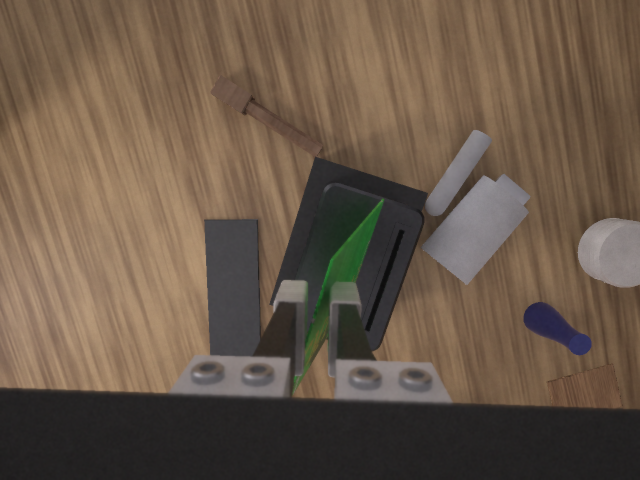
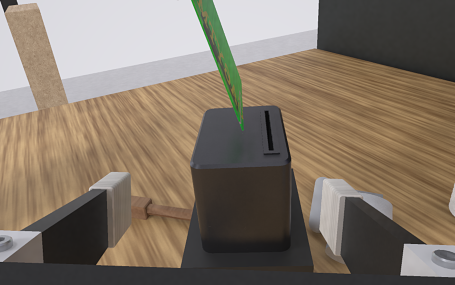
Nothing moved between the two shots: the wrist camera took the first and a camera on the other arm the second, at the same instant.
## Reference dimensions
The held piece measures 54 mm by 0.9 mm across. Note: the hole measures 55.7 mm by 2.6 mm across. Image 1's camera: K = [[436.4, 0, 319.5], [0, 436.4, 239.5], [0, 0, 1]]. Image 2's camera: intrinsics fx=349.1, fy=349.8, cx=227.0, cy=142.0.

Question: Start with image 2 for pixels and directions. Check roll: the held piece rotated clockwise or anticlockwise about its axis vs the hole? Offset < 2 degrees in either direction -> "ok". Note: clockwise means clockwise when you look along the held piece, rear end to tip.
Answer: ok
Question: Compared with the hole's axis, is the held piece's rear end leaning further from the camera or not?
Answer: No
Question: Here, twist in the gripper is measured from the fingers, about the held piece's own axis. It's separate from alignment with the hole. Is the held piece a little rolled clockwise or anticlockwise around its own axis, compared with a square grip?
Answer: Clockwise
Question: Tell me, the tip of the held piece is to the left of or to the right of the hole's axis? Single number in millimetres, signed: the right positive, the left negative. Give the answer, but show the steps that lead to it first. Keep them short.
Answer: Tip at (241, 103), hole at (268, 128)
Gap along the axis ≈ 11.1 mm
Pushed straight in, it lands at (243, 119)
Its miss has a component of 25.4 px to the left
Scale that way ≈ 1.59 px/mm
Offset = 25.4 / 1.59 = 16.0 mm
So: -16.0
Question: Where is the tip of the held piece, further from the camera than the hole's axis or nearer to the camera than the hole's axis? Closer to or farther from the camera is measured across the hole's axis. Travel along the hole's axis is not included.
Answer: Further
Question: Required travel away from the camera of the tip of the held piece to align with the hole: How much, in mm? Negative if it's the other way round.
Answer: -14.1
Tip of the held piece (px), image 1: (365, 250)
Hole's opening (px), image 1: (384, 281)
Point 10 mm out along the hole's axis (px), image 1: (387, 286)
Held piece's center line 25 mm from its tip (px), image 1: (353, 268)
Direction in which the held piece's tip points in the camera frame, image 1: [0.30, -0.28, 0.91]
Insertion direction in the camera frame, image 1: [0.01, -0.15, 0.99]
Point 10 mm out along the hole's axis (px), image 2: (268, 112)
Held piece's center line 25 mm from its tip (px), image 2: (229, 70)
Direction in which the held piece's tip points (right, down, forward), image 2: [0.32, 0.72, 0.62]
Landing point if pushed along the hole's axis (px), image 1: (363, 246)
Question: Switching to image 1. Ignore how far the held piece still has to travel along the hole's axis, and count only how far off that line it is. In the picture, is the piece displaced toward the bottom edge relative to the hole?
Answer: No
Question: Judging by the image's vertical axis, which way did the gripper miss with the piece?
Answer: Up
